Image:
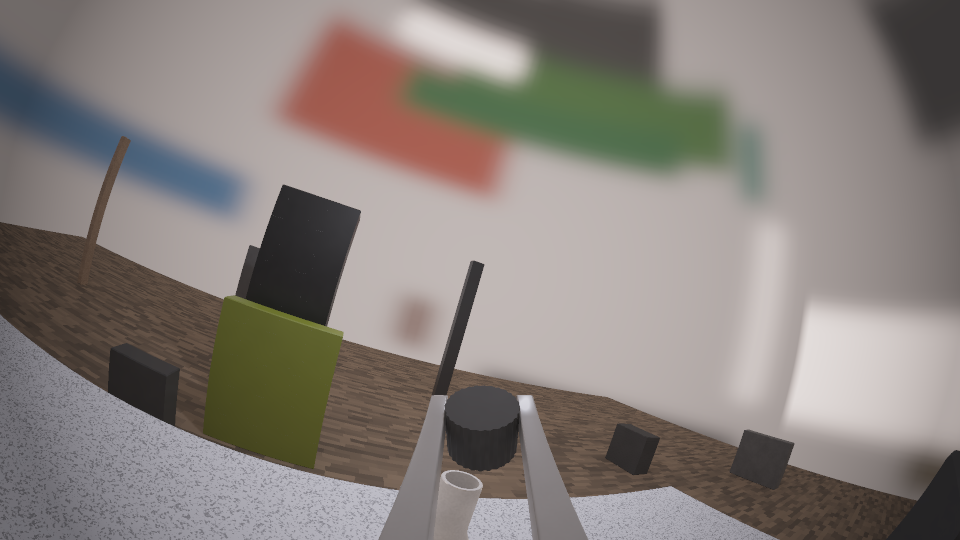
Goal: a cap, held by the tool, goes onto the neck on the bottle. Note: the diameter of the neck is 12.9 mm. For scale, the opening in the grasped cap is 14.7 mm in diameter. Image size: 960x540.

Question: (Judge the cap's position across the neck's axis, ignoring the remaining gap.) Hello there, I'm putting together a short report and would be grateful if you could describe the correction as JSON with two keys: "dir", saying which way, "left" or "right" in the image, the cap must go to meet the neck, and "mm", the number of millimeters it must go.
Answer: {"dir": "left", "mm": 2.4}
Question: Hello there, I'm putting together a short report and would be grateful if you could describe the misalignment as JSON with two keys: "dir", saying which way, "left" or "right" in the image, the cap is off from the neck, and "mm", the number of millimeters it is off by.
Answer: {"dir": "right", "mm": 2.4}
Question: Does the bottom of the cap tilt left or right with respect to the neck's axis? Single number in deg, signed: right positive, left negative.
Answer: 12
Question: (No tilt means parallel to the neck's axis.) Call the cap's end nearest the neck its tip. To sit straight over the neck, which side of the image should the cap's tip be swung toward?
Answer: Left
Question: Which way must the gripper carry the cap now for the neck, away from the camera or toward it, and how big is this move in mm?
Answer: Away from the camera, 1.5 mm.
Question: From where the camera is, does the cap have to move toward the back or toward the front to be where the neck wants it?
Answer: back
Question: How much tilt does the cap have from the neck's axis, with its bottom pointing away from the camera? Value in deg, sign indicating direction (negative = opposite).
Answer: 25
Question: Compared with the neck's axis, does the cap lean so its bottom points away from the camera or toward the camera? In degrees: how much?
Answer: away, 25 degrees
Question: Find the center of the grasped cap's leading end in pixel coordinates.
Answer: [482, 446]
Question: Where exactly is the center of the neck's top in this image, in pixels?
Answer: [462, 480]
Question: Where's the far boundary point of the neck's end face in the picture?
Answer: [465, 471]
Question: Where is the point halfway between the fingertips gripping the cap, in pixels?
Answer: [482, 402]
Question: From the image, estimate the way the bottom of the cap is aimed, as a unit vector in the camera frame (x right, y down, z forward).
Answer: [0.00, 0.96, 0.27]
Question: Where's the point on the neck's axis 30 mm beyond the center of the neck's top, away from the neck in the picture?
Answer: [490, 389]
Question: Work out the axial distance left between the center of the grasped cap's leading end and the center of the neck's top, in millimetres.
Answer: 13.2 mm
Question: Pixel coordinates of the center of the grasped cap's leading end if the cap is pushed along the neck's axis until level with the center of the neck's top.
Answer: [469, 484]
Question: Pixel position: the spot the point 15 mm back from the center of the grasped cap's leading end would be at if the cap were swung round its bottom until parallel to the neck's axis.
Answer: [497, 399]
